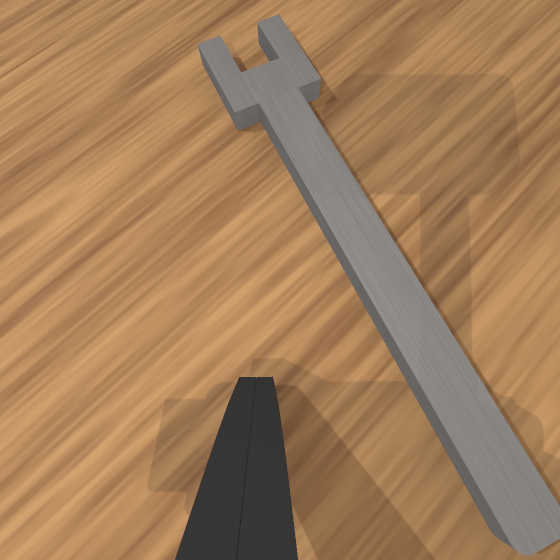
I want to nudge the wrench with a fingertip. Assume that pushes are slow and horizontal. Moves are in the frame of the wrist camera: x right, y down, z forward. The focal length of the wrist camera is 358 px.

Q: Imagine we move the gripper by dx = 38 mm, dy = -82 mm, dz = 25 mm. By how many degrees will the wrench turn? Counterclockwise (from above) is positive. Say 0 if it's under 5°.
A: 0

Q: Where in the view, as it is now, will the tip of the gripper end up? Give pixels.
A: (351, 175)

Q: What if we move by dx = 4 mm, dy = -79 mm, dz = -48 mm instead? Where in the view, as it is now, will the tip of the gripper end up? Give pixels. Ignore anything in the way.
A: (260, 90)

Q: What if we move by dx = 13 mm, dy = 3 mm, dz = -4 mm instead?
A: (294, 400)

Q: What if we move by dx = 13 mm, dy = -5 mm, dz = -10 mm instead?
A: (296, 382)
